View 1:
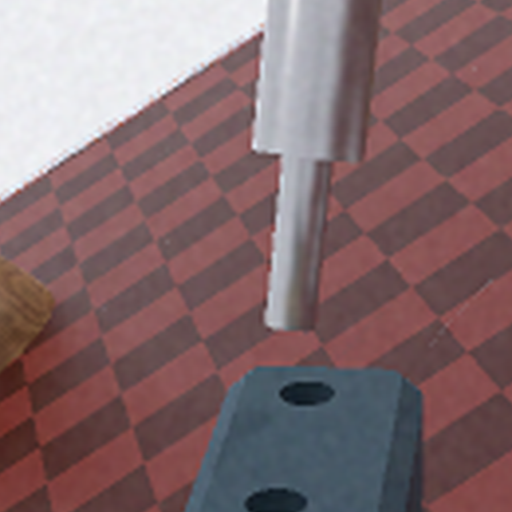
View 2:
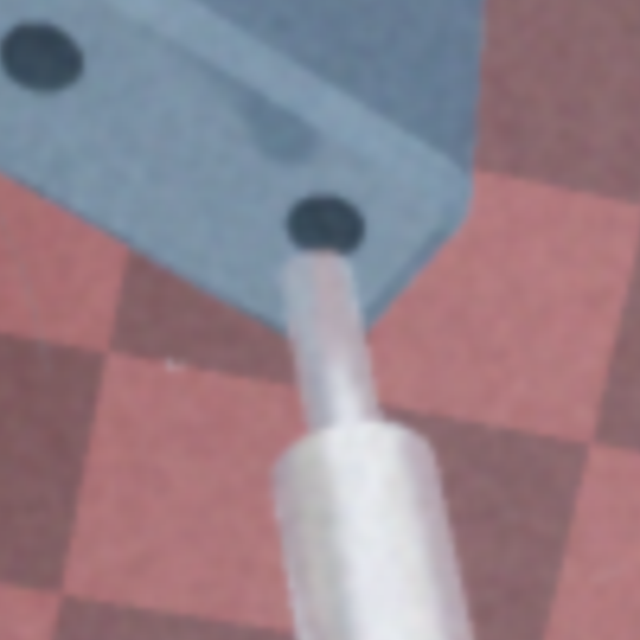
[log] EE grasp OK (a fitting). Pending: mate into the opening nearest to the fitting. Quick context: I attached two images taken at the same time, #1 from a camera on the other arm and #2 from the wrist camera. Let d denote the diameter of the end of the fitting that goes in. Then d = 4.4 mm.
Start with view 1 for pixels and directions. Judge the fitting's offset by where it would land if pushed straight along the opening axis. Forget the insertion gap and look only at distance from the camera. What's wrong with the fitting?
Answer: Too close to the camera.
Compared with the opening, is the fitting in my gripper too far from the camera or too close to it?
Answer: It's too close to the camera.
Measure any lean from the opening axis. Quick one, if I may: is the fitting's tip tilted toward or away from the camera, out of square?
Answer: Toward
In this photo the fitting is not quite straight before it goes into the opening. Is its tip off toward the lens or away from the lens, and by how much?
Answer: Toward the lens, 18°
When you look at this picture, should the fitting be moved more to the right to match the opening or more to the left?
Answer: right
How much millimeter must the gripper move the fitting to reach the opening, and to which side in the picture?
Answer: 1.3 mm to the right
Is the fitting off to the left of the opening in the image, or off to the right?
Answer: It's off to the left.
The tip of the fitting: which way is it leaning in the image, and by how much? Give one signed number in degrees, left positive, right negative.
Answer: 8°
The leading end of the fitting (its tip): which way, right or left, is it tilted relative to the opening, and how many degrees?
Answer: Left, 8°
